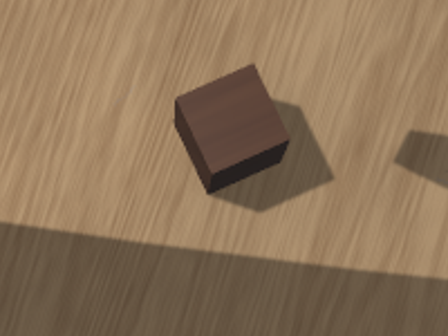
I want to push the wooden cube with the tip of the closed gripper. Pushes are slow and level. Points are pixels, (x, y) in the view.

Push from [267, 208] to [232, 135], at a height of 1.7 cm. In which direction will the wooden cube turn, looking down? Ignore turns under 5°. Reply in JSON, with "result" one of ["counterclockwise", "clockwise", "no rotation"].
{"result": "no rotation"}
